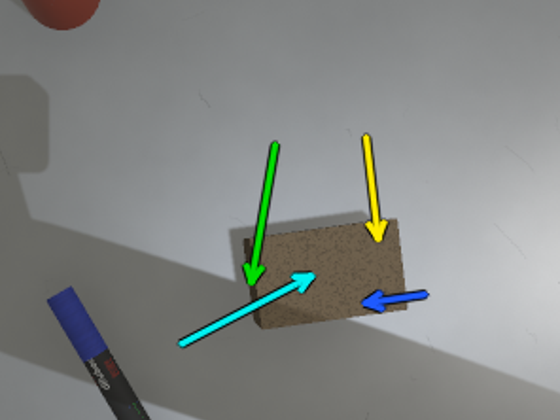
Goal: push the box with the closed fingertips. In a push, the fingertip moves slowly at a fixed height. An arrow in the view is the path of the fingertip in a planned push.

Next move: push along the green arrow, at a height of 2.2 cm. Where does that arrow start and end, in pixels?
From [275, 144] to [251, 281]

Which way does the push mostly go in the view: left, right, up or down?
down

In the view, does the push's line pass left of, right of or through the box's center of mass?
Left of it

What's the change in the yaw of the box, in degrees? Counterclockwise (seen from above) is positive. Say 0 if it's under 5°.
33
